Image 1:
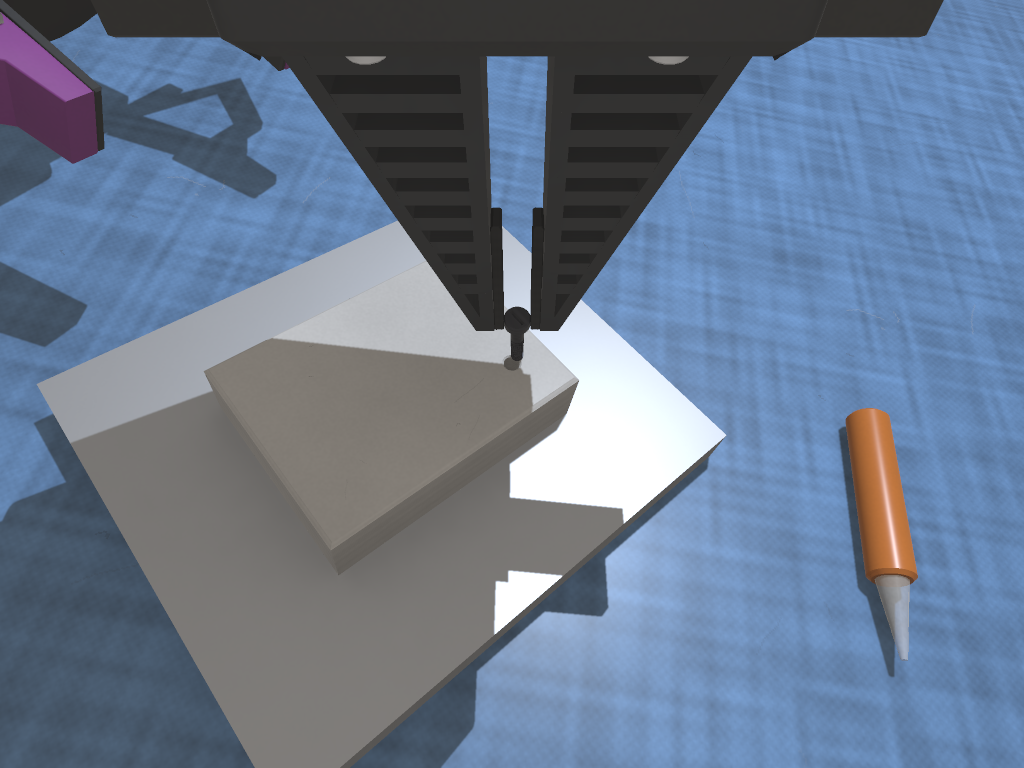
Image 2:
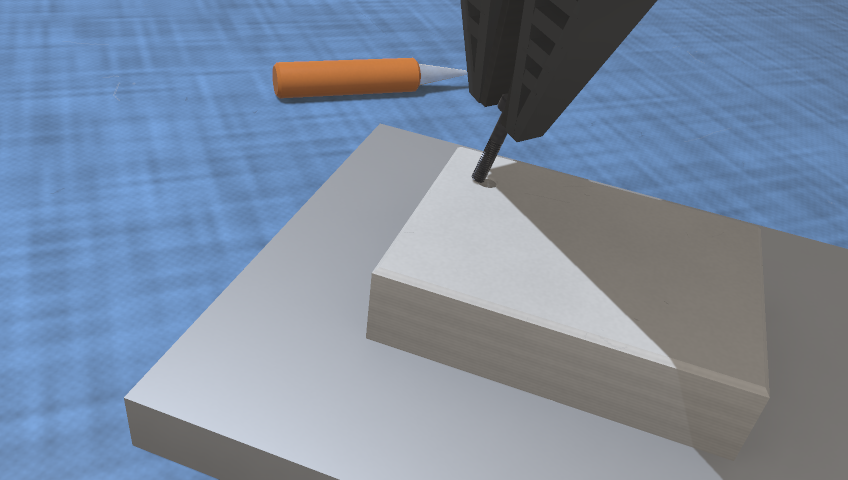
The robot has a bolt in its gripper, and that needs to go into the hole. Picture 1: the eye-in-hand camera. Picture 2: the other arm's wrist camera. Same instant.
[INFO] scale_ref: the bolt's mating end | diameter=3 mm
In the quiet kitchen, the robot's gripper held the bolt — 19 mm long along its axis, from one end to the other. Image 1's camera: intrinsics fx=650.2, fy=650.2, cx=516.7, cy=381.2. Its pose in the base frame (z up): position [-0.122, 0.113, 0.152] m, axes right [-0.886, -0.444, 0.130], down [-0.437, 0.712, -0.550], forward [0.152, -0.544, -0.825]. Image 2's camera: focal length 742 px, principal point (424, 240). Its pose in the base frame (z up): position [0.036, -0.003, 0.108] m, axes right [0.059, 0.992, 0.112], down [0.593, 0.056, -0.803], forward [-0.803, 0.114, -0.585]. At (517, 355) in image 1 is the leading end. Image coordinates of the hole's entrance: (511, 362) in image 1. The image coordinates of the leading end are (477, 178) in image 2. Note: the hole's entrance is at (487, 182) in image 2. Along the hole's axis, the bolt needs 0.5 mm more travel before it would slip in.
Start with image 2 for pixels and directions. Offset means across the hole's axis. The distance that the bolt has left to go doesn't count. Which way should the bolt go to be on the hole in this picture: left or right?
right
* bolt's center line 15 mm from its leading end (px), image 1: (517, 326)
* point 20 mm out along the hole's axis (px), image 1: (523, 308)
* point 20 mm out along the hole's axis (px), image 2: (504, 94)
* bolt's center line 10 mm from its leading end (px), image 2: (496, 139)
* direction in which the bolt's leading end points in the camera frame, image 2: [-0.35, 0.75, 0.56]
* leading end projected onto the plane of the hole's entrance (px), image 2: (477, 180)
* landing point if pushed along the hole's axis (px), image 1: (516, 356)
